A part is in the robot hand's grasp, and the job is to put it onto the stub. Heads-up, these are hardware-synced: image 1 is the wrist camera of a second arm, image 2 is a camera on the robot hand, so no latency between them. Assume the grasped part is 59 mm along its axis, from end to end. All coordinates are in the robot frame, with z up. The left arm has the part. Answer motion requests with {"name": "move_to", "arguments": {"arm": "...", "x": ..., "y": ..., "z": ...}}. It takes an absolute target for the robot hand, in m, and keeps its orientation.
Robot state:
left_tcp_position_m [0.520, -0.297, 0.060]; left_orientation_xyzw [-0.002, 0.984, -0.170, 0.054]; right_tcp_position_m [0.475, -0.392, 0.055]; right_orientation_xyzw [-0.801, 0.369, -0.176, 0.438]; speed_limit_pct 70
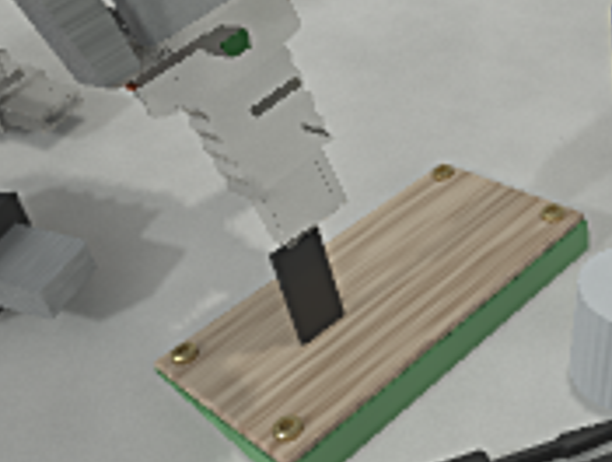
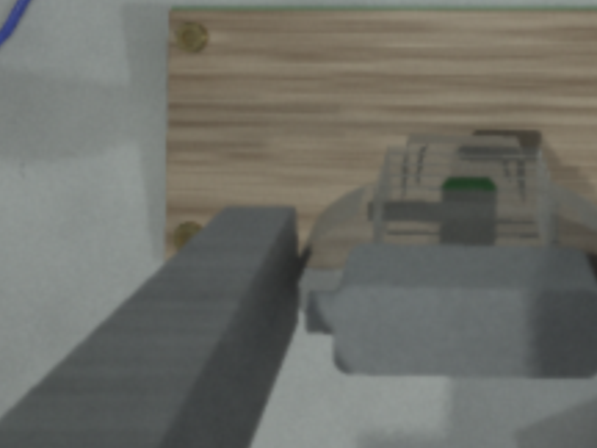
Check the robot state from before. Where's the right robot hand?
[0.475, -0.392, 0.055]
